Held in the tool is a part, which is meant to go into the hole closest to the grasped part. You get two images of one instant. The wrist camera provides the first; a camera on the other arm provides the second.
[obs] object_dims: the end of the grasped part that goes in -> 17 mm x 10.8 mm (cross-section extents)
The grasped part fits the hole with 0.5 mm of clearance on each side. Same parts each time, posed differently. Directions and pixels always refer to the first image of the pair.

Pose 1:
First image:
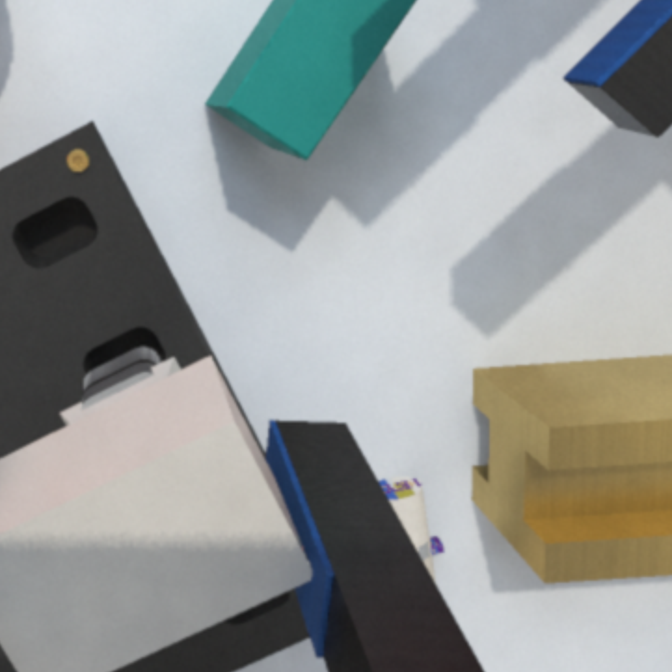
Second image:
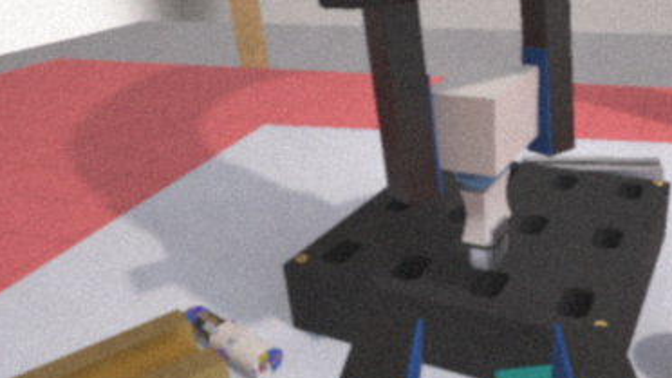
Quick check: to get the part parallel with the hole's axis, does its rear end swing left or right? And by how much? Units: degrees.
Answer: 0°
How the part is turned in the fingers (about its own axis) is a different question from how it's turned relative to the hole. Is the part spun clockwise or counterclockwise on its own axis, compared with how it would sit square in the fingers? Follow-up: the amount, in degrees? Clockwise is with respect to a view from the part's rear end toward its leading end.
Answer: Counterclockwise, 29°
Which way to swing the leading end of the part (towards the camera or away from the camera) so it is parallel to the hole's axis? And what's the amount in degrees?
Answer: 0°
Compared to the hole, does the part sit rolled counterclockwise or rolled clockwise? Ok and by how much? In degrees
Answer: 0°
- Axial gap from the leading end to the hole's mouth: 10.8 mm

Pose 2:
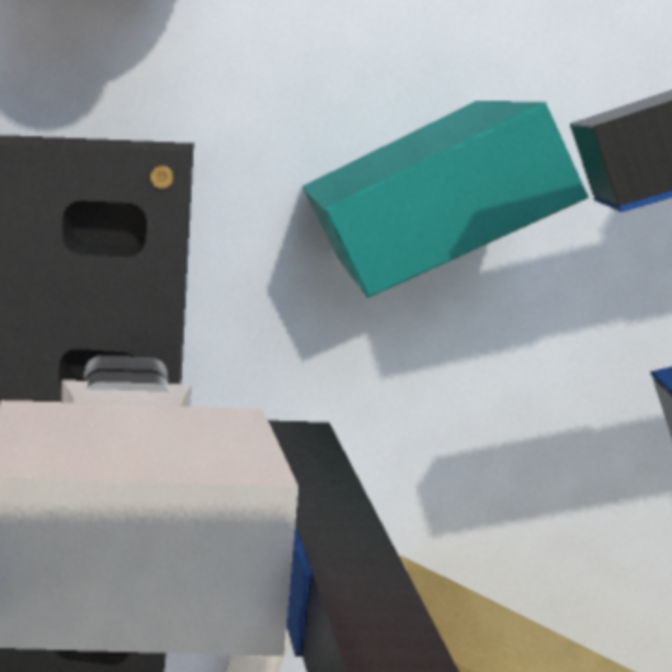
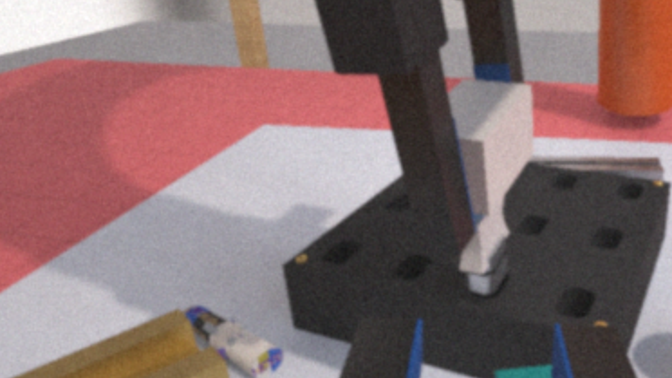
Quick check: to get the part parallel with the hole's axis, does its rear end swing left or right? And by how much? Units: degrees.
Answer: Left, 7°
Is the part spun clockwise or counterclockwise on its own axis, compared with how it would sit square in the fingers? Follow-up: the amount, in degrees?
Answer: 0°
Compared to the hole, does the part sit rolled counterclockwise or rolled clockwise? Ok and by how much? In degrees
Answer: 0°
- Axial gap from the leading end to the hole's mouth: 6.5 mm

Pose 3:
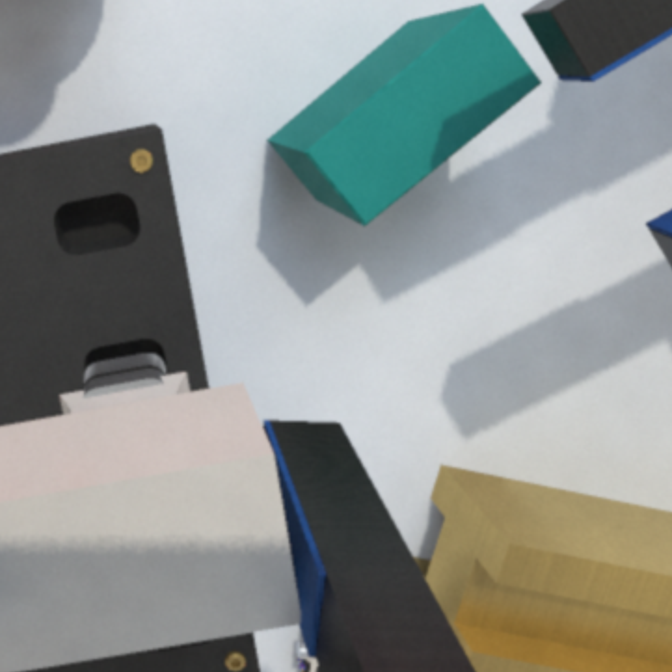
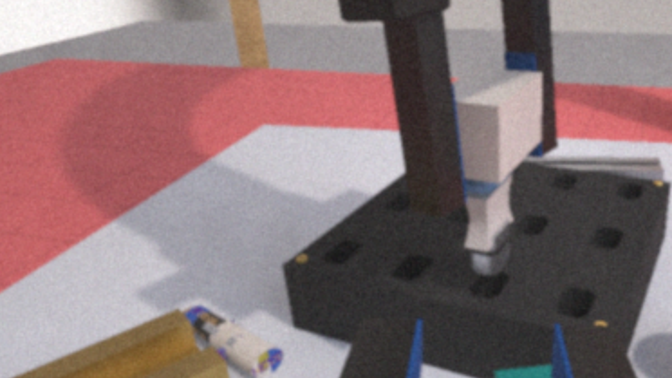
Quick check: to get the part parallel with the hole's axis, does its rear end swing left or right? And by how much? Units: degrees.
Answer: 0°
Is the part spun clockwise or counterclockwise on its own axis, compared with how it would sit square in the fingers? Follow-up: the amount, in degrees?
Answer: Counterclockwise, 13°
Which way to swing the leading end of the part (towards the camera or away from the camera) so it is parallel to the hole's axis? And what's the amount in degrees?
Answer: 0°
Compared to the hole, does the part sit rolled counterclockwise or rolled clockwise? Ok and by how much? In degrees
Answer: 0°
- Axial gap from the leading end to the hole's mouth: 8.8 mm

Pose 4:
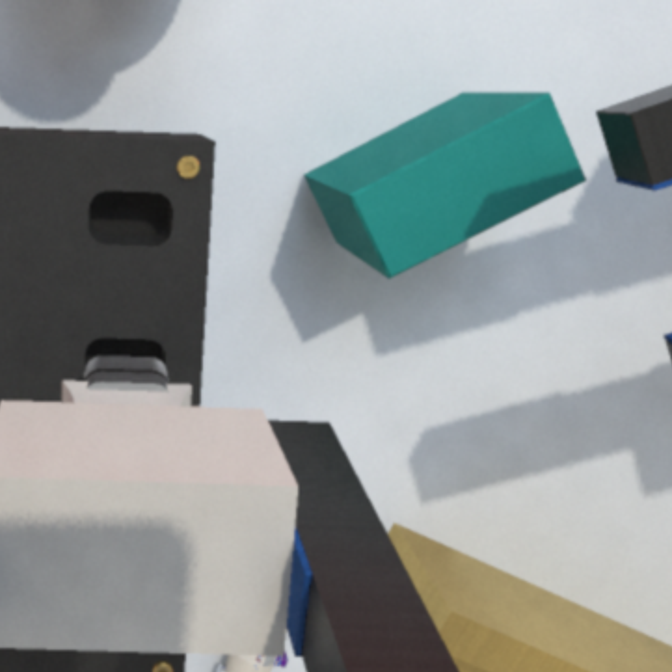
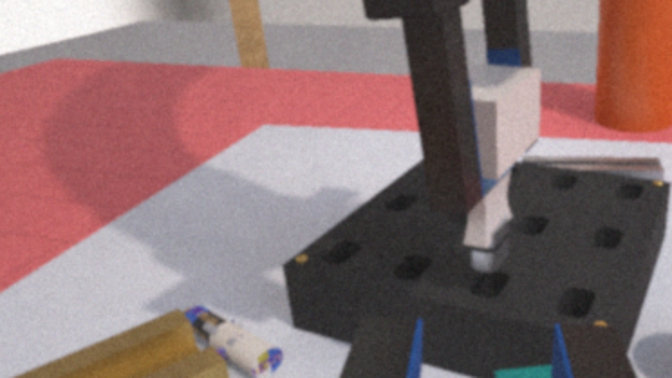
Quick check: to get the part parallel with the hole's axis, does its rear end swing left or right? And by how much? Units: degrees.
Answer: 0°
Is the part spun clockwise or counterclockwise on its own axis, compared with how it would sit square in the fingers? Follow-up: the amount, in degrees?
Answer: 0°
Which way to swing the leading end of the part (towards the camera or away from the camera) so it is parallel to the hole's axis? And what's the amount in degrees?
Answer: 0°
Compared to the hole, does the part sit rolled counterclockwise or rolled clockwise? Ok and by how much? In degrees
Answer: 0°
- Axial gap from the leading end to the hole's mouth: 10.0 mm

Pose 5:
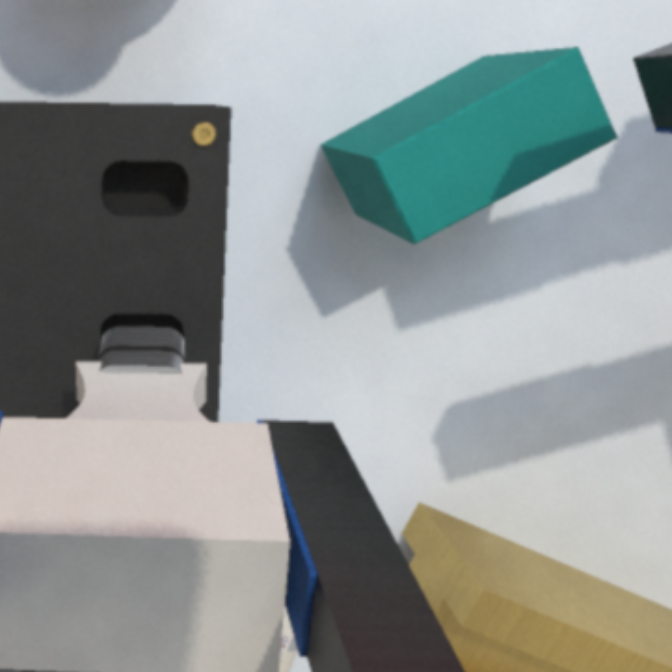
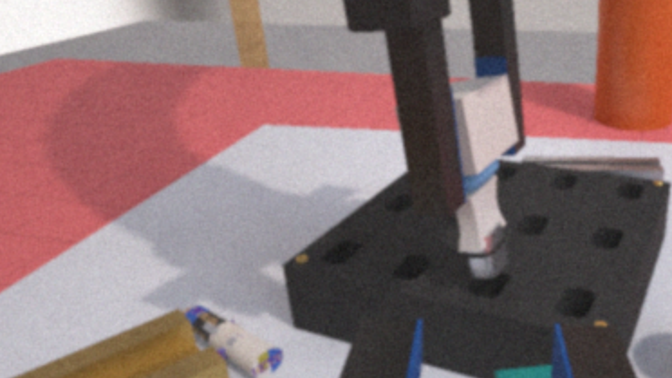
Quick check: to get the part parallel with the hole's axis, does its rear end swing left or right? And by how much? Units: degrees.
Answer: Right, 5°
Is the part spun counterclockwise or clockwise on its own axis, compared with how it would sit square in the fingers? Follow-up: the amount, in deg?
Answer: Counterclockwise, 3°
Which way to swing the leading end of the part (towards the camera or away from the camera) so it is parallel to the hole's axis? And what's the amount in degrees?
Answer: Away, 11°
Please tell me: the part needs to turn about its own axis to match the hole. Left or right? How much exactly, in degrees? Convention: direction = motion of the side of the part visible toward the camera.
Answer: Right, 2°
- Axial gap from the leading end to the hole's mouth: 6.5 mm
